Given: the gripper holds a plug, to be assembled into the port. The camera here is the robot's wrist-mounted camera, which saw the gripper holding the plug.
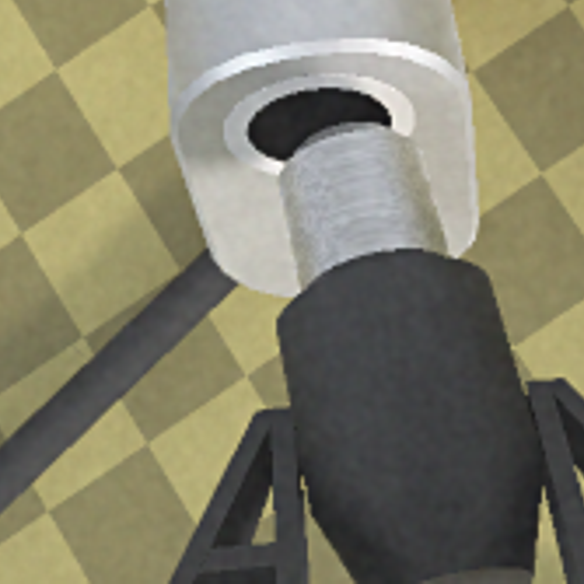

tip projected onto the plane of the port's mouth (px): (340, 111)
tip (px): (345, 149)
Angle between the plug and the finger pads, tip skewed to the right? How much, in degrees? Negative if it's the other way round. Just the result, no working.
-6
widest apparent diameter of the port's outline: 145 px
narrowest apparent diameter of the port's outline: 76 px
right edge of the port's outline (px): (391, 119)
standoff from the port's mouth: 4 mm
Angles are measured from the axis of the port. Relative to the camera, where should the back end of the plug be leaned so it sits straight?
Toward the camera
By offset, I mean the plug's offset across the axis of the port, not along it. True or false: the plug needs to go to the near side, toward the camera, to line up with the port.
False
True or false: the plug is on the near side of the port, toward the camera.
True
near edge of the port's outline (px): (313, 88)
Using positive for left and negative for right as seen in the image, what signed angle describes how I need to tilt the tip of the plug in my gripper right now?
-6°
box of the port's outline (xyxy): [246, 87, 391, 164]
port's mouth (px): (319, 127)
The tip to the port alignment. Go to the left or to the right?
left
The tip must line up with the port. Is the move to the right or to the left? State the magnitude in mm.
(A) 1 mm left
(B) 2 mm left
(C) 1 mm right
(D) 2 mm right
B
